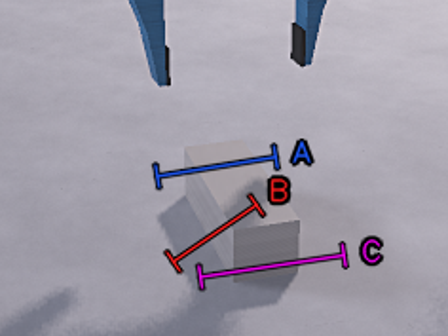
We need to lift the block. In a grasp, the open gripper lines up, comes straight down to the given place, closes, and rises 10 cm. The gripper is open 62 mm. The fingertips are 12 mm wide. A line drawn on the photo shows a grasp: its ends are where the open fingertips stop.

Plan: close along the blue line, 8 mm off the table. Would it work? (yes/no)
no
